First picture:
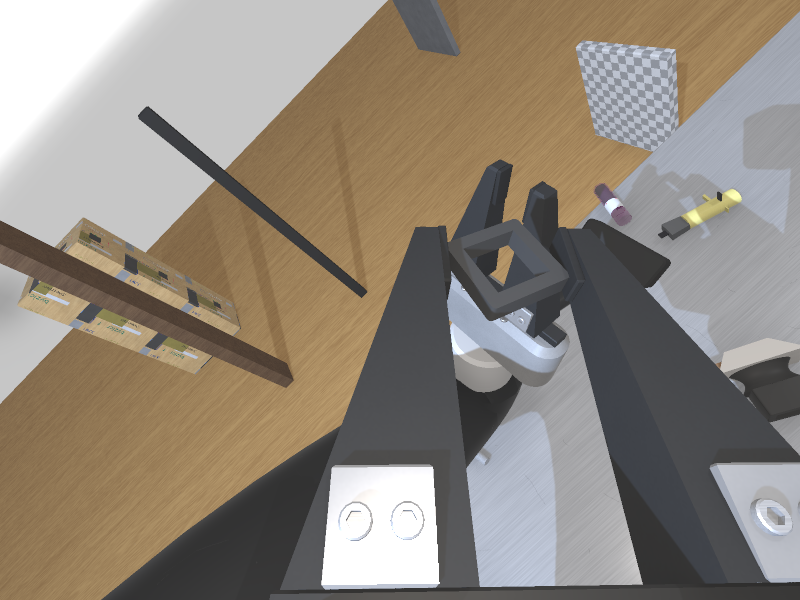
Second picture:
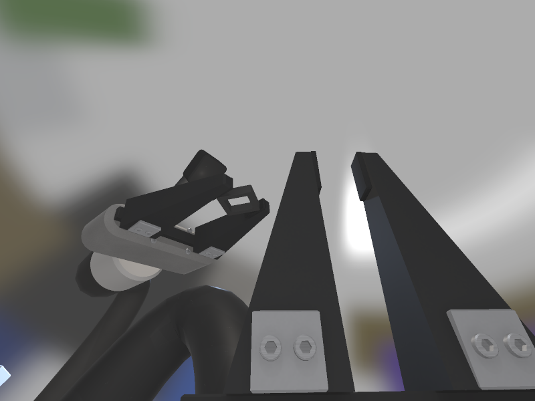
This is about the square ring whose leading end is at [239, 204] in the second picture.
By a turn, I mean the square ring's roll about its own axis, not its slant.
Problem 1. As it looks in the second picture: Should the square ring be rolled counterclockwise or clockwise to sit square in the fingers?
counterclockwise
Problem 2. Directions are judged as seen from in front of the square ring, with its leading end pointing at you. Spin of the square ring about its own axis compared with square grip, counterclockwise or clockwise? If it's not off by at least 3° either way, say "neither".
clockwise
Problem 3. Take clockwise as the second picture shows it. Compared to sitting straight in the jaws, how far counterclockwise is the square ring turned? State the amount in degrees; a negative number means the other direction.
-26
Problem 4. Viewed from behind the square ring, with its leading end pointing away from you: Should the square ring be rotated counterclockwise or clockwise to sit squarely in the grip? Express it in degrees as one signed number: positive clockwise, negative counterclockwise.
26
